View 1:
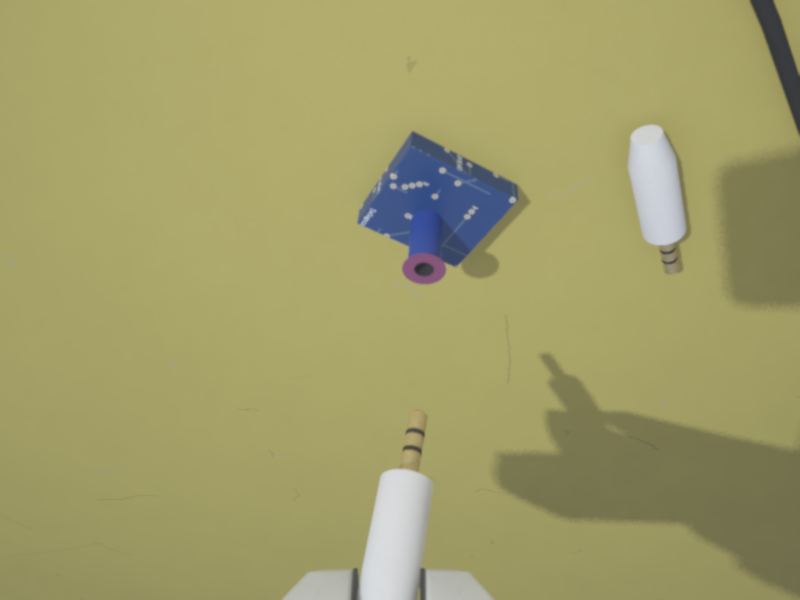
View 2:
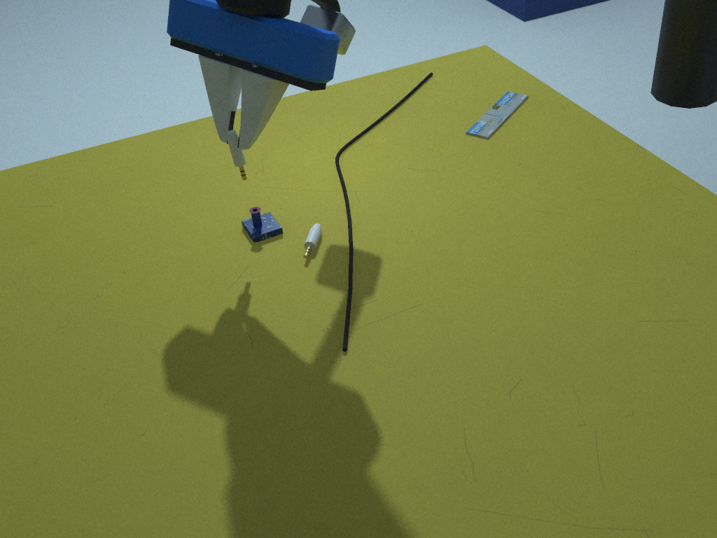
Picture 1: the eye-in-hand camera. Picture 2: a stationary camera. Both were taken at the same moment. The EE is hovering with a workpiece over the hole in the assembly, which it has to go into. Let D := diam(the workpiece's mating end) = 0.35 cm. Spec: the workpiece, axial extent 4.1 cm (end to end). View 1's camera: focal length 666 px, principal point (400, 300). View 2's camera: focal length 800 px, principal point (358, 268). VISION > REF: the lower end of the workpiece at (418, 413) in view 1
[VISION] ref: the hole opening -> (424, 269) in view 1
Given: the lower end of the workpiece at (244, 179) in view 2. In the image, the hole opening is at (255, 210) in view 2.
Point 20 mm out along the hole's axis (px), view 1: (419, 344)
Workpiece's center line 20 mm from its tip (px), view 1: (401, 515)
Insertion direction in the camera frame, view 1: [0.06, -0.75, 0.66]
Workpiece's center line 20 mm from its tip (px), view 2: (238, 156)
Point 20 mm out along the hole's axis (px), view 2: (251, 189)
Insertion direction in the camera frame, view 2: [0.07, 0.78, 0.62]
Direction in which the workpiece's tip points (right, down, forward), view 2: [0.16, 0.80, 0.58]
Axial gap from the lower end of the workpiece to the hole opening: 31.9 mm
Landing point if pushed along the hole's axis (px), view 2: (250, 213)
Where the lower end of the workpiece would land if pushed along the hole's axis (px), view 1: (425, 287)
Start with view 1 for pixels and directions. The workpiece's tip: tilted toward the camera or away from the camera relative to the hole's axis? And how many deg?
Toward, 1°
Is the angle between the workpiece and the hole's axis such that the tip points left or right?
Right
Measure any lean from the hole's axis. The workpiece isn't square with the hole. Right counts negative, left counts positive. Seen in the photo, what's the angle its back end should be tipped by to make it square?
-6°
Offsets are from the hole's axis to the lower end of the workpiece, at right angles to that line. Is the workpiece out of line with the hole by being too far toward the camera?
No
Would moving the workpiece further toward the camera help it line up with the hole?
Yes
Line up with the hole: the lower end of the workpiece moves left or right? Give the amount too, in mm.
Left, 0.5 mm
